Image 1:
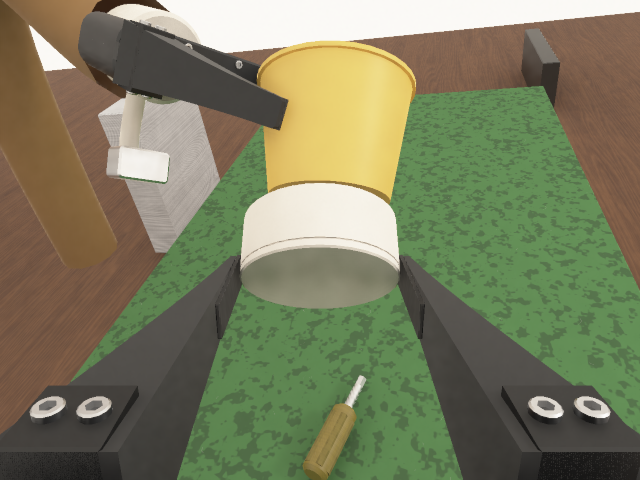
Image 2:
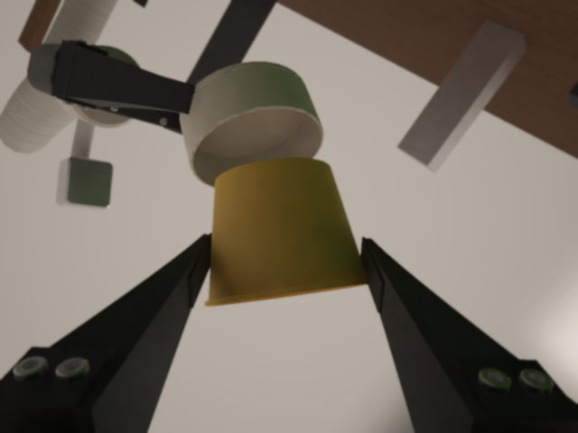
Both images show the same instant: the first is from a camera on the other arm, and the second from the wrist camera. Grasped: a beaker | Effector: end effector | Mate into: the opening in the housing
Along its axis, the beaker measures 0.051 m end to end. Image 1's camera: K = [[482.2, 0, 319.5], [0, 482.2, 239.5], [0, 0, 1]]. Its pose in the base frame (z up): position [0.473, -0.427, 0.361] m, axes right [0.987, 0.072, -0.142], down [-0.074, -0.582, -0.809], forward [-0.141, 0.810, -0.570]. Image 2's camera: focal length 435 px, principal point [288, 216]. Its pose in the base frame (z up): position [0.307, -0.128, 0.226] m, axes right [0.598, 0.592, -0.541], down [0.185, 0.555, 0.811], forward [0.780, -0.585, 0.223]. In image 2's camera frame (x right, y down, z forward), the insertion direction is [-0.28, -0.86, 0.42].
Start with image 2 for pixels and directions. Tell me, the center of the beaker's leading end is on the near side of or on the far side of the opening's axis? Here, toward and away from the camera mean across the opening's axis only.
Far side
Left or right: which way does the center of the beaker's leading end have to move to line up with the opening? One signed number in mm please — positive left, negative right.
2.9
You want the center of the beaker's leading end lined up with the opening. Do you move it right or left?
Left
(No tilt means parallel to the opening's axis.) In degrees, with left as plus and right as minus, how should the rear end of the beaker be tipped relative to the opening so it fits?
-9.8°
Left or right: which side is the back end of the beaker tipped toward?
Left
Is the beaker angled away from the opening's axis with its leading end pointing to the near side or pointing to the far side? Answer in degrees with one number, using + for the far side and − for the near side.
-13.7
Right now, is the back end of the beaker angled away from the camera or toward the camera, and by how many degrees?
Away from the camera, 13.7 degrees
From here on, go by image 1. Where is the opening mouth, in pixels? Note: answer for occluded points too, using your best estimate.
[320, 225]
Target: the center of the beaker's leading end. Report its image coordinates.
[328, 199]
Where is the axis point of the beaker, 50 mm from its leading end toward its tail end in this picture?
[335, 90]
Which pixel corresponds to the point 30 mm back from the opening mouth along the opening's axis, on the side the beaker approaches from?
[320, 165]
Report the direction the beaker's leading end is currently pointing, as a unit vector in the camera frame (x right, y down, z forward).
[-0.06, 0.98, -0.19]
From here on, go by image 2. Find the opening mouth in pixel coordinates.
[258, 154]
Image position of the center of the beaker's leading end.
[273, 177]
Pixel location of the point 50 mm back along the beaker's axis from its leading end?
[288, 292]
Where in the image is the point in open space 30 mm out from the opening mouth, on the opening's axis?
[277, 211]
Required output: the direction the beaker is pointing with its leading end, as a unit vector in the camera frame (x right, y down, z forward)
[-0.13, -0.97, 0.19]
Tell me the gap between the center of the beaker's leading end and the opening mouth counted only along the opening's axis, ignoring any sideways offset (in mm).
12.5 mm
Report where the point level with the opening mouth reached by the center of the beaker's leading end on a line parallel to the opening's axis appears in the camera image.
[266, 155]
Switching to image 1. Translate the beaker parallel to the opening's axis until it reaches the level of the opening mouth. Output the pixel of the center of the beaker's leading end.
[329, 225]
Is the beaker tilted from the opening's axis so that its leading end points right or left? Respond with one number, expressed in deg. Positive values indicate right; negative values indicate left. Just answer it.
-3.9
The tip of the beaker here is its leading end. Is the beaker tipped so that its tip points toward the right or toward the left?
Its tip points toward the left.
